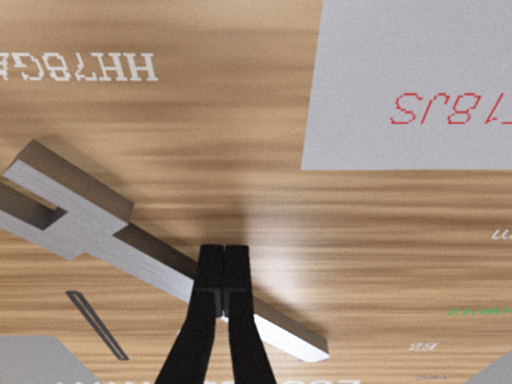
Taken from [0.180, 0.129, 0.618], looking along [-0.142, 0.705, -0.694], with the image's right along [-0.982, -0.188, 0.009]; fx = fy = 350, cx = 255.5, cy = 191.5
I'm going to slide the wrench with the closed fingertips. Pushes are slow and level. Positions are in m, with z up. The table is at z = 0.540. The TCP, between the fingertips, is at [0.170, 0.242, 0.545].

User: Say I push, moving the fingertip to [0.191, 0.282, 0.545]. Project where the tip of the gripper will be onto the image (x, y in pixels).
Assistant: [167, 304]

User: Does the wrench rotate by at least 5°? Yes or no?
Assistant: Yes

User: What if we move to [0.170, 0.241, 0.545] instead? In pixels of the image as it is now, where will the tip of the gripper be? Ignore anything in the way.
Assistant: [225, 258]
